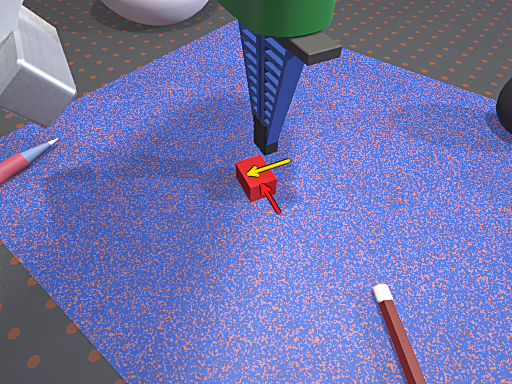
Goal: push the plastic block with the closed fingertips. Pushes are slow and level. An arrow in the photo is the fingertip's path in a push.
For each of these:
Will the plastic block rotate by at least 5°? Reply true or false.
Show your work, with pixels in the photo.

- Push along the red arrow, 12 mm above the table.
Center of mass: (255, 178)
Path: (279, 212) to (262, 185)
The line of the push goes through the center of mass.
That leaves almost no lever to turn it.
Answer: false
